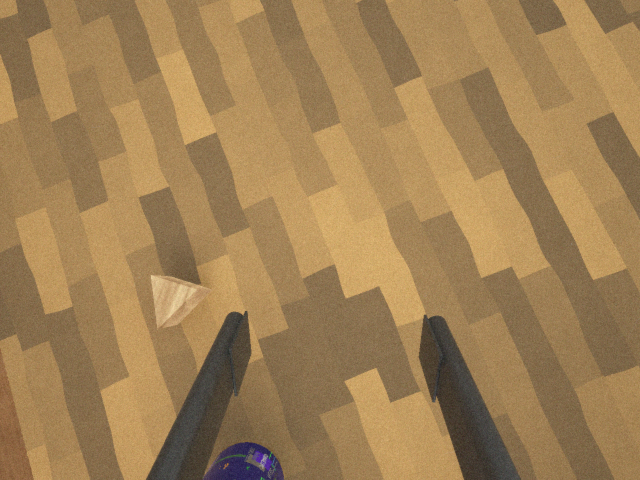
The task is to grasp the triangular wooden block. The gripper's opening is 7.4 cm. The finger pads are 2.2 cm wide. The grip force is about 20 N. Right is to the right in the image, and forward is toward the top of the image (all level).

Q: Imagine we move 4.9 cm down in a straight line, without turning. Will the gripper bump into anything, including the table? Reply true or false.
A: false
